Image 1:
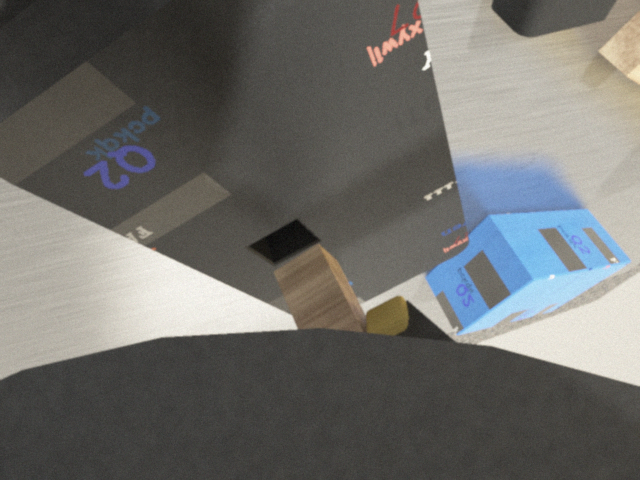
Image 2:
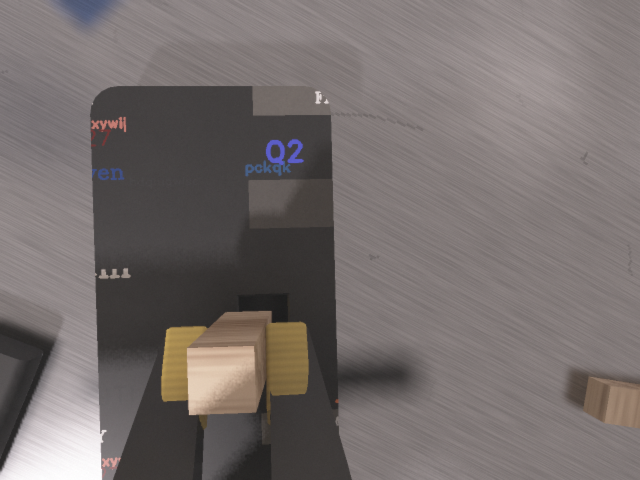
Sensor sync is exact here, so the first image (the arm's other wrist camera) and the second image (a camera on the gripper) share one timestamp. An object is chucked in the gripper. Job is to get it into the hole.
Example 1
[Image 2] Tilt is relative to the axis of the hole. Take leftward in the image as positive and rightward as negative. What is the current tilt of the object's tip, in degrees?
-4°
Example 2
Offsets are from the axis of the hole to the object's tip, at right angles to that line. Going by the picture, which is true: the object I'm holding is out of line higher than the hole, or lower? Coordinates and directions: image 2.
lower
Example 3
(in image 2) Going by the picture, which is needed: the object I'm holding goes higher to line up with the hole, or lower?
higher
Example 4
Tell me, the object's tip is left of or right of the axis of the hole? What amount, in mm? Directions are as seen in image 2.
3 mm left
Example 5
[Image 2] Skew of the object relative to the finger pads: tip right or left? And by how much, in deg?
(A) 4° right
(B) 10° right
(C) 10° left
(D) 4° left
A
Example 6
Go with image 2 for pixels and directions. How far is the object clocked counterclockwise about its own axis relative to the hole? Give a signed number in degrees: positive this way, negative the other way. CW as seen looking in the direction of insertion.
0
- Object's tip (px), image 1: [306, 266]
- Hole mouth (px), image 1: [285, 244]
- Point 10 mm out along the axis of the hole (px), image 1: [300, 285]
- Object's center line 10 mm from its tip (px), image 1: [327, 310]
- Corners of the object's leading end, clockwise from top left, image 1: [273, 271], [318, 243], [337, 260], [296, 285]
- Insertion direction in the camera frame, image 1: [-0.34, -0.80, 0.49]
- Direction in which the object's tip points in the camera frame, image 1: [-0.40, -0.77, 0.50]
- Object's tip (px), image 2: [249, 334]
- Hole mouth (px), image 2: [263, 320]
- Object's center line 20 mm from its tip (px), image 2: [236, 354]
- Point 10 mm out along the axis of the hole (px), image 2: [263, 327]
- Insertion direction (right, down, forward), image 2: [-0.09, -0.01, 1.00]
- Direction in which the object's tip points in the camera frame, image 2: [-0.02, -0.01, 1.00]
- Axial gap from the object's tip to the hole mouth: 8 mm
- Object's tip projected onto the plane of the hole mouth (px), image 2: [250, 328]
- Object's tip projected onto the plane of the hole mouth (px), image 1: [294, 234]
